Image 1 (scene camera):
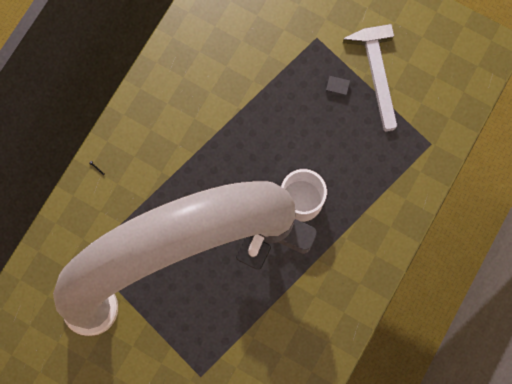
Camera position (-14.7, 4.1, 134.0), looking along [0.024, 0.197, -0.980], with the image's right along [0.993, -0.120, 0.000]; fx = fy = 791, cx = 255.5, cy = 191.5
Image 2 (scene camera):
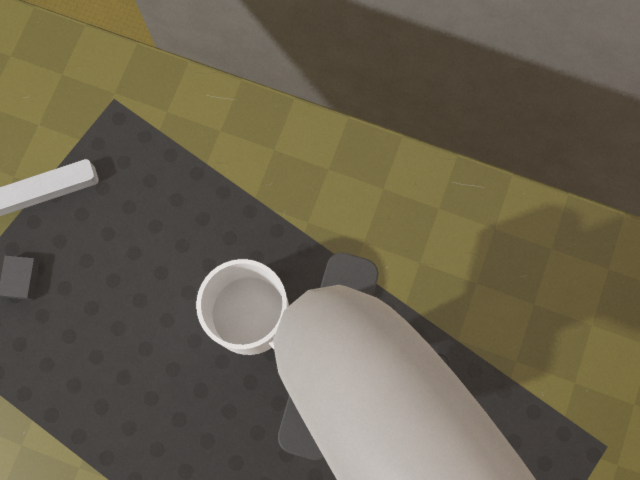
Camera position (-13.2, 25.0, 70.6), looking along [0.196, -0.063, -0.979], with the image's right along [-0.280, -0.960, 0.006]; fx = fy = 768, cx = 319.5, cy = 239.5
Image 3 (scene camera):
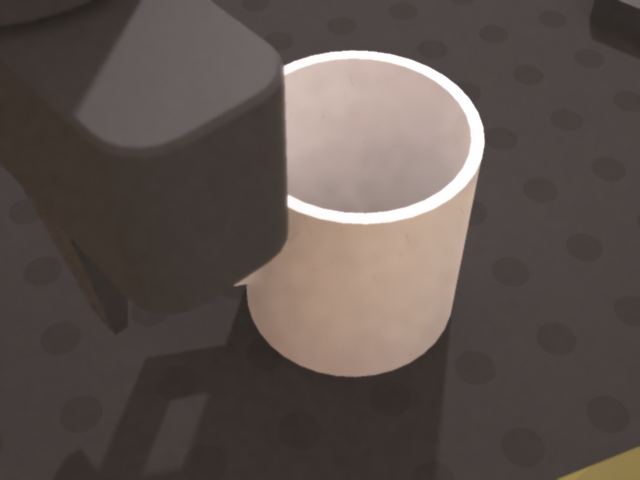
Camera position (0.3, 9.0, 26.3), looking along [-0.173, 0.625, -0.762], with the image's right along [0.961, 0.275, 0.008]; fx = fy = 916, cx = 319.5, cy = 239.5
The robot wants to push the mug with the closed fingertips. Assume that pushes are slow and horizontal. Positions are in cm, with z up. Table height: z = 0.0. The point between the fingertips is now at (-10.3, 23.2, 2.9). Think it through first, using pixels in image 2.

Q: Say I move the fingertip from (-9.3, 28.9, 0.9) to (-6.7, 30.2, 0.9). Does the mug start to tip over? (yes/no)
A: Center of mass: (251, 315)
Path: (262, 370) to (240, 346)
The push is 0.9 cm up, and the edge of the base is 4.2 cm past the center of mass.
Tipping takes table friction over about 4.7, and most tables have less.
Answer: no
